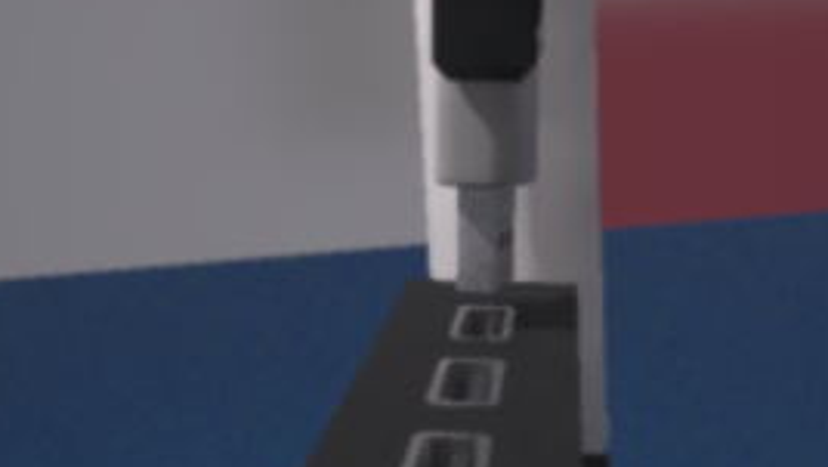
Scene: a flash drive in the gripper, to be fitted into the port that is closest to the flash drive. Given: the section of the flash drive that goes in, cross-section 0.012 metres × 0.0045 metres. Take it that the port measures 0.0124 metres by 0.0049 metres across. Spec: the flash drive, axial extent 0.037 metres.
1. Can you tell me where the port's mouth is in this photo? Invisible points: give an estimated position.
(483, 322)
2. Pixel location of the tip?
(486, 286)
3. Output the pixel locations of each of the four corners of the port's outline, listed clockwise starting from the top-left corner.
(466, 307), (507, 308), (501, 338), (456, 336)
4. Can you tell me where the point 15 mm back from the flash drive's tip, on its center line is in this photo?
(488, 158)
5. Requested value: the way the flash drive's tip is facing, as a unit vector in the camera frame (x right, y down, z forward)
[-0.02, 1.00, 0.02]
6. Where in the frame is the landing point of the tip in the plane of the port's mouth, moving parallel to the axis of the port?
(485, 314)
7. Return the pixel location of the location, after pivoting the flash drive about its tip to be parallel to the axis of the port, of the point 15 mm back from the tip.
(488, 159)
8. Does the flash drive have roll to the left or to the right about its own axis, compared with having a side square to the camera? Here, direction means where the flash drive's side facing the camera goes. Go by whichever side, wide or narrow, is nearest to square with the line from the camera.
left
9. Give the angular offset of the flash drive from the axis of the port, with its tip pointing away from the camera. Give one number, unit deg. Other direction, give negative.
-6
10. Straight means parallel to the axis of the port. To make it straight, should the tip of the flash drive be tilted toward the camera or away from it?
The tip should be tilted 6° away from the camera.
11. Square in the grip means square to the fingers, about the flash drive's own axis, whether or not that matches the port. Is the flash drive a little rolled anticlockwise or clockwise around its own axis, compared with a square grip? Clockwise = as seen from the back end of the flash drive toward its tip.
clockwise
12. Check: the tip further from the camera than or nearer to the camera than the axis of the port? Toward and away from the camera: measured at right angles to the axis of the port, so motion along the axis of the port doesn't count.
further
